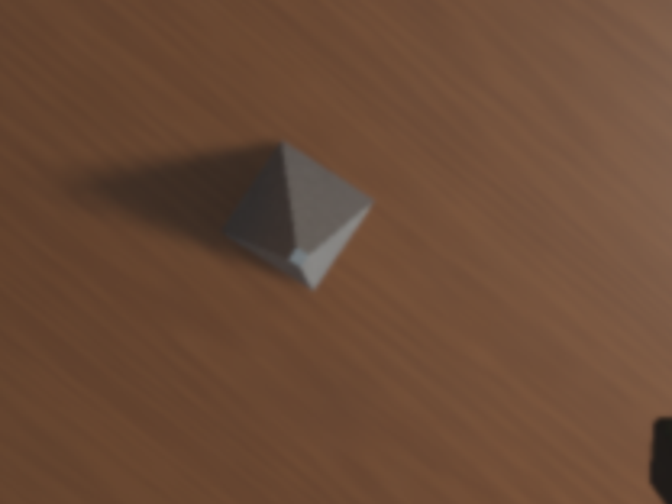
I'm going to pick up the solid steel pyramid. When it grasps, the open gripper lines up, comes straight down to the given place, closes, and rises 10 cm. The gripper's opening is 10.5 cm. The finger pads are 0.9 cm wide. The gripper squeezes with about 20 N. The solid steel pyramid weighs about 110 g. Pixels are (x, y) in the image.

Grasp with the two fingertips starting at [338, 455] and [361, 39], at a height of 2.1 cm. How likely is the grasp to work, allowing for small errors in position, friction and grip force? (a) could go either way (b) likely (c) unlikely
c
